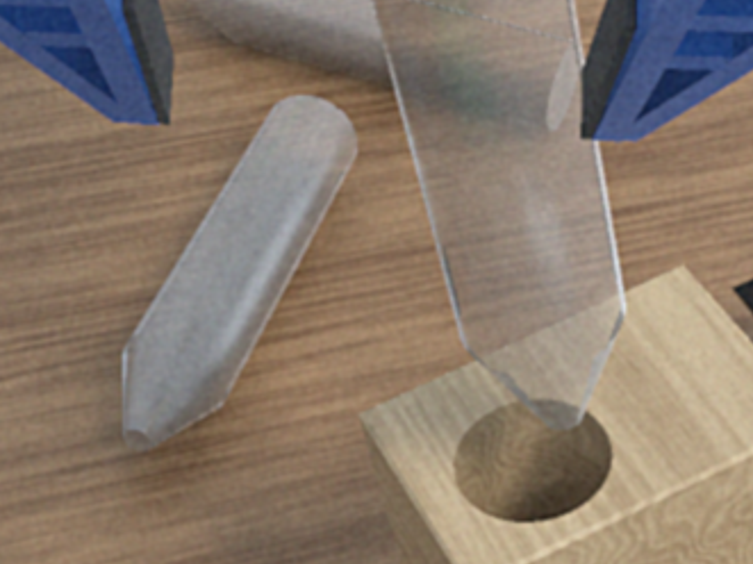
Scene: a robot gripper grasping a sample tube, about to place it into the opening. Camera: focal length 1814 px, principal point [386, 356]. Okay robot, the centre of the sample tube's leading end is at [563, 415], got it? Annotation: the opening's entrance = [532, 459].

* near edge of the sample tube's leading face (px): [565, 429]
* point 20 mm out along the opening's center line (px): [518, 385]
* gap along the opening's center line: 9 mm
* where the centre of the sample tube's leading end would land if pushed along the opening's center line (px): [568, 449]
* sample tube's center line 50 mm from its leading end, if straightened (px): [530, 208]
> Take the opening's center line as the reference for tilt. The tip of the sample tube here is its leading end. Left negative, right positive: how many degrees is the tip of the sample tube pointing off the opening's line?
2.1°
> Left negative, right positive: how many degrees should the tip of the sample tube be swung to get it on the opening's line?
-2.1°
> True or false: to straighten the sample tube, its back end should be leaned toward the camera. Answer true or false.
true
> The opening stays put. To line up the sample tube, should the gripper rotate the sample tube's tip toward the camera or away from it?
Rotate the tip 1.5° away from the camera.
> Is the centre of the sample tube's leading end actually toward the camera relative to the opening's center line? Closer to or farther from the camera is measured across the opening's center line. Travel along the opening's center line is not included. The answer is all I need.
no
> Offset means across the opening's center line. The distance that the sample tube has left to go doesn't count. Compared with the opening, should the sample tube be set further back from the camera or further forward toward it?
Further forward
